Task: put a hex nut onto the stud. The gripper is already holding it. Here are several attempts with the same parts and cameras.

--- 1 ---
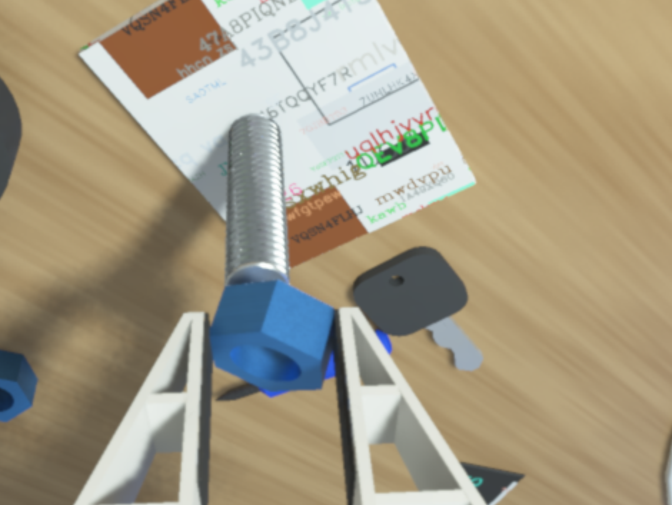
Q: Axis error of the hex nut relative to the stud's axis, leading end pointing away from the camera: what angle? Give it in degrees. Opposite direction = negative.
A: -14

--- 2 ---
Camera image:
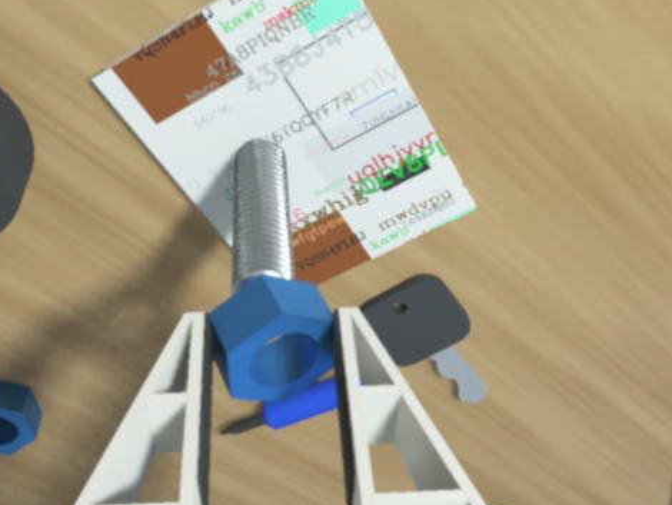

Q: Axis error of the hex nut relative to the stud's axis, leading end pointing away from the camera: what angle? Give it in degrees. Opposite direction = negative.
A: -2

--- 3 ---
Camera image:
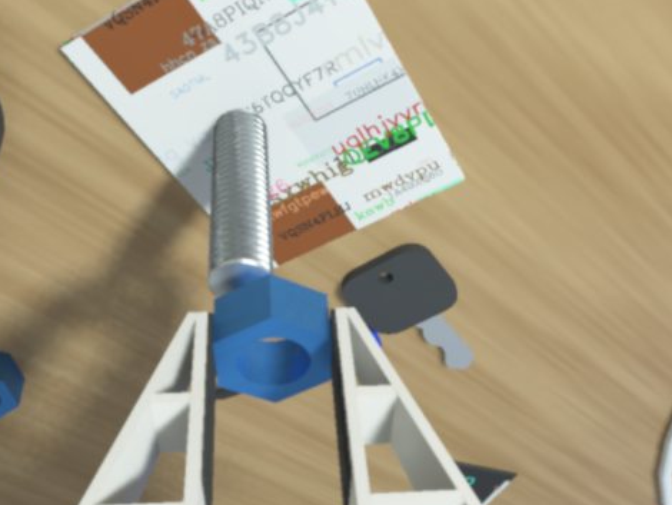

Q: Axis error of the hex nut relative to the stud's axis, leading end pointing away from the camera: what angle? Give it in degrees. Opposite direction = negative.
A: 0

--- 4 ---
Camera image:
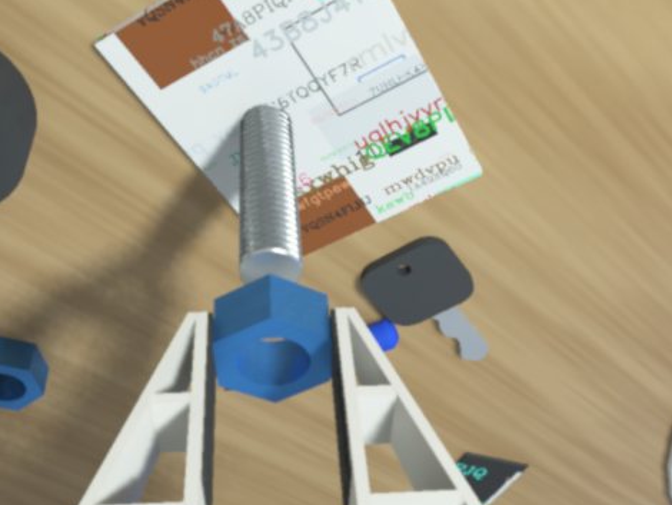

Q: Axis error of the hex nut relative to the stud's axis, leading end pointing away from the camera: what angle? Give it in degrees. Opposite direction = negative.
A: 0

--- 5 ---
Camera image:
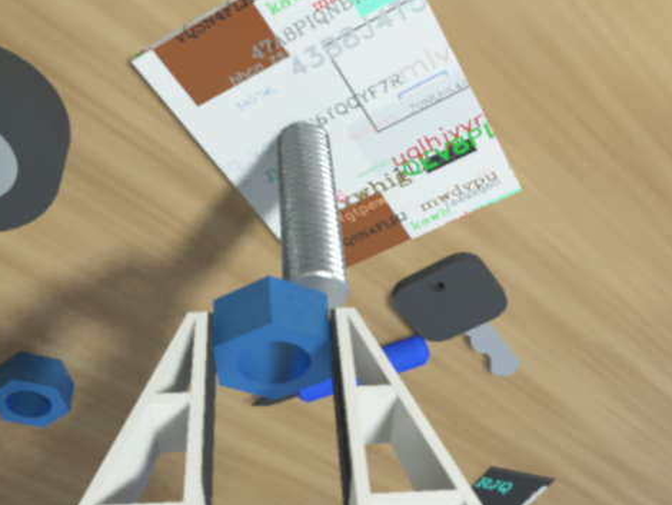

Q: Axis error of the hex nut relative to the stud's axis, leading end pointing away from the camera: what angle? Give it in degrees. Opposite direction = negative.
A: -5

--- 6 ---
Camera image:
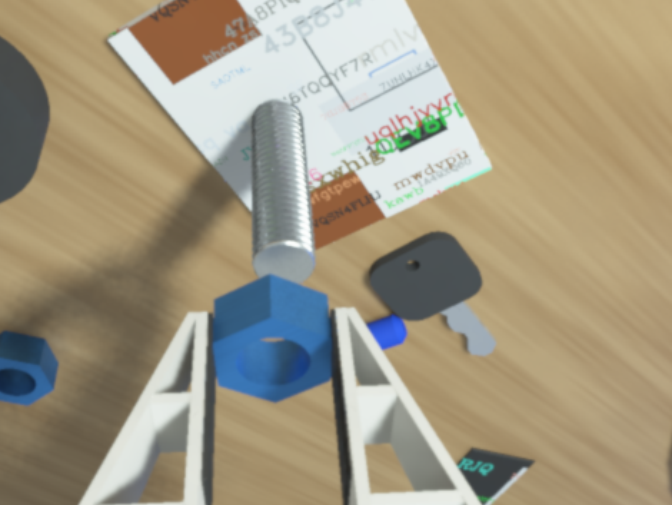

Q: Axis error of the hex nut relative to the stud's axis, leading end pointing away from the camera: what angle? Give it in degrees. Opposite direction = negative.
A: 0

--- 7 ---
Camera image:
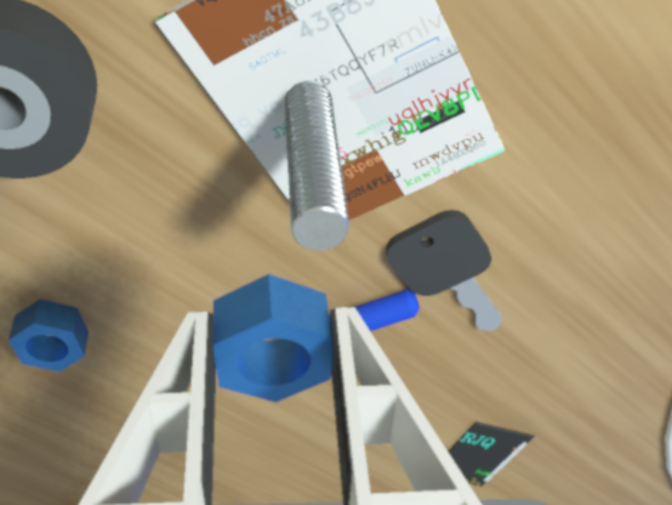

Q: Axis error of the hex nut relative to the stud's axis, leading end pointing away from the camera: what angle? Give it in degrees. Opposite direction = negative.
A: -1

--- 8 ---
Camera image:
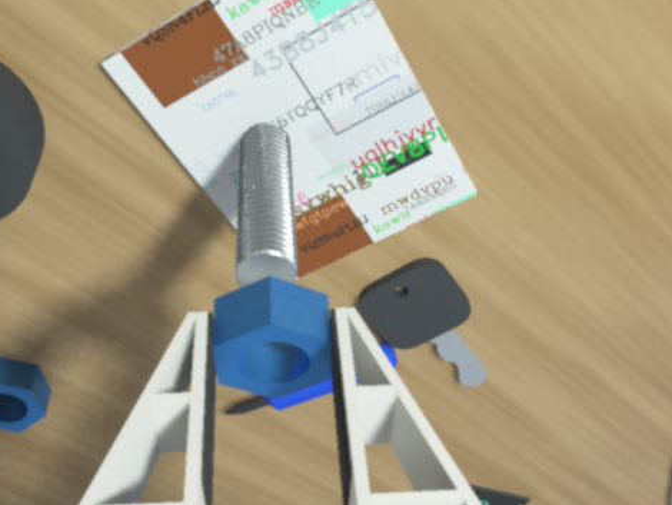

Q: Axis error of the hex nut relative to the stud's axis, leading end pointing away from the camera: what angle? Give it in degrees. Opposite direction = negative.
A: -10
